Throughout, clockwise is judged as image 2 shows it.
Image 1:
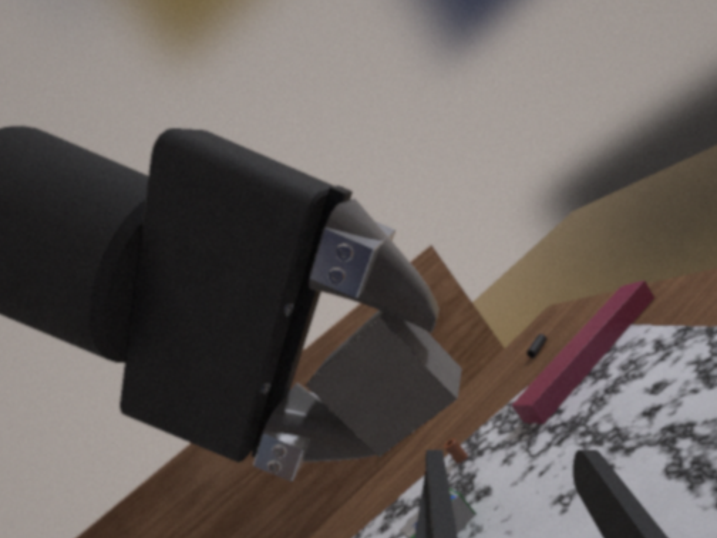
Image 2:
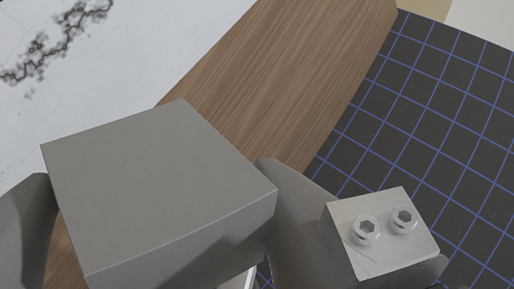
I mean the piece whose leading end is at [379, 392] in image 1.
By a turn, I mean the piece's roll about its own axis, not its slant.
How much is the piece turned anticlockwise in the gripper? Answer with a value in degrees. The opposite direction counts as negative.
25
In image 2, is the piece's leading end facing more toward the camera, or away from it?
away
